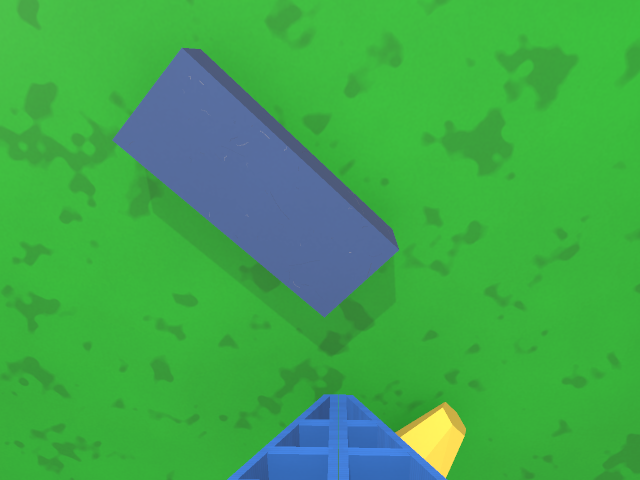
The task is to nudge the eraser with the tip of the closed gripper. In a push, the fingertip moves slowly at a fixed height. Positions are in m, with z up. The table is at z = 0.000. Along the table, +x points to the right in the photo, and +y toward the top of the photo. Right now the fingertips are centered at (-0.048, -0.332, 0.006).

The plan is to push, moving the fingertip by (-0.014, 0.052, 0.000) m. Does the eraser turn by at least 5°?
Yes

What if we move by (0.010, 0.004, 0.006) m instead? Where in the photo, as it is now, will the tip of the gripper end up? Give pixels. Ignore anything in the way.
(379, 418)
